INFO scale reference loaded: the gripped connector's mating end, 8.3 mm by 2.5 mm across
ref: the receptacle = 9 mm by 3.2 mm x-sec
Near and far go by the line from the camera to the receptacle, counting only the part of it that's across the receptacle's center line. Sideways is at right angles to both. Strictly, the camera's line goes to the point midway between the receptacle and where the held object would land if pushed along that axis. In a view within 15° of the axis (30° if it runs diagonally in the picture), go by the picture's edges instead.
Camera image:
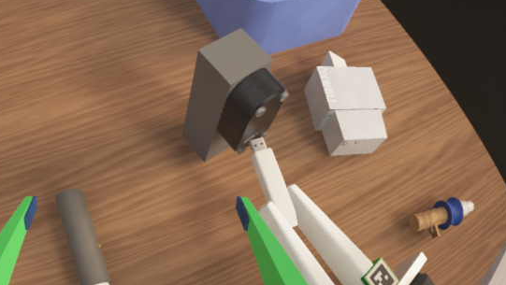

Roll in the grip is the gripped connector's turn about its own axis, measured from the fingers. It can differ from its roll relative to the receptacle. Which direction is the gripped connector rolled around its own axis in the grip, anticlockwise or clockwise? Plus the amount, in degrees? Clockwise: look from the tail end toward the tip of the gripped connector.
Hard to tell from this view: somewhere between 13° clockwise and 16° anticlockwise. A closer look or another angle would help.
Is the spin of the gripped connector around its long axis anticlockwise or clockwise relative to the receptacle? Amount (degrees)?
Can't tell exactly from this view: probably between 9° clockwise and 20° anticlockwise. I'd look again from closer, or from another side.
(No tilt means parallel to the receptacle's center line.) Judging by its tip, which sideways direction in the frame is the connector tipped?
Right
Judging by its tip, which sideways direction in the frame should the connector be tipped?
Left
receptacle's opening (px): (250, 137)
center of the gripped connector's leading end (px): (255, 139)
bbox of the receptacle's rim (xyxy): [244, 132, 257, 142]
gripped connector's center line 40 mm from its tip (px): (283, 214)
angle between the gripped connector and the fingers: 18°
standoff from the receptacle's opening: 1.7 mm
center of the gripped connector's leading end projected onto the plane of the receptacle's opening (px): (253, 136)
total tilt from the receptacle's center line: 18°
